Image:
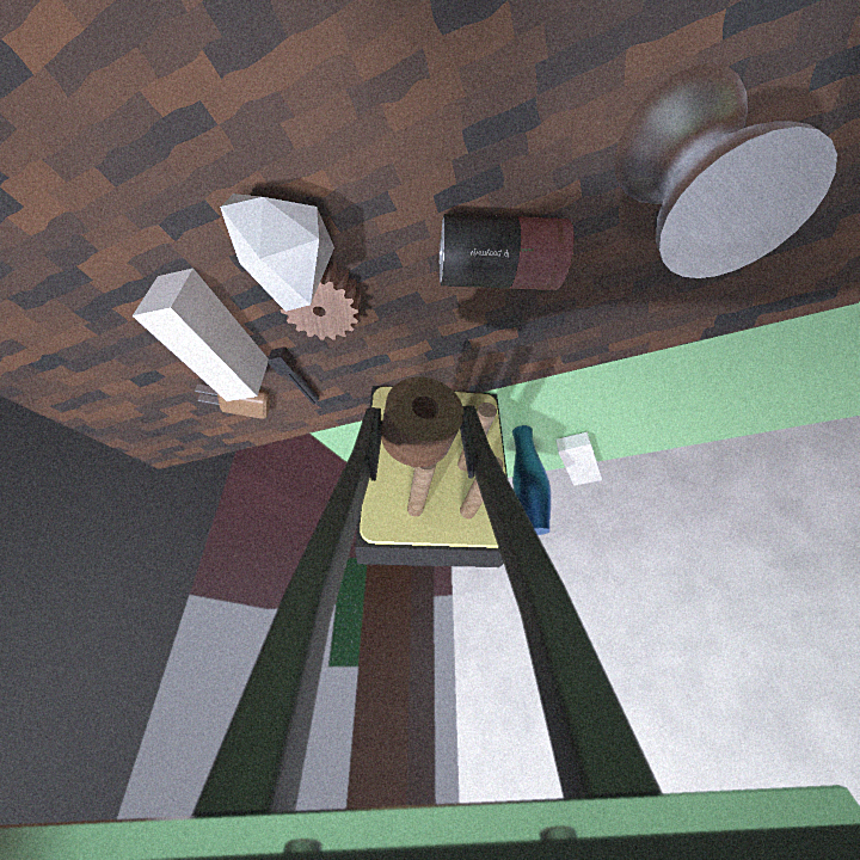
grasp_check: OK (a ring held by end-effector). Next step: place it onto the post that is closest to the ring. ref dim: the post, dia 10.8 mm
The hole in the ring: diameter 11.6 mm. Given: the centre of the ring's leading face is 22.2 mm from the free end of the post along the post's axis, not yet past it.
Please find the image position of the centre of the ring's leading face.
(416, 435)

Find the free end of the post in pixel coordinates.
(426, 460)

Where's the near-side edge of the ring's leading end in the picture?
(409, 466)

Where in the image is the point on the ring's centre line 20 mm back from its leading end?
(424, 410)

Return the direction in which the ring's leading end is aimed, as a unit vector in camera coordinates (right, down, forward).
[-0.21, 0.54, 0.81]

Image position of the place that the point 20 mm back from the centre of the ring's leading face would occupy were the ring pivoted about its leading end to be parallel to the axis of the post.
(420, 410)

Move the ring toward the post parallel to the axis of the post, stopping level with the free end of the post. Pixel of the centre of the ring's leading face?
(412, 458)

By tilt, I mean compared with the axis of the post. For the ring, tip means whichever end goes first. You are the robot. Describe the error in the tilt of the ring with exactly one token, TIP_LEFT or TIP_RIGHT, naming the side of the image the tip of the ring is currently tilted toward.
TIP_LEFT

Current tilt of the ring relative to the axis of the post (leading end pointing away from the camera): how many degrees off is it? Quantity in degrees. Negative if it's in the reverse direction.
-1.3
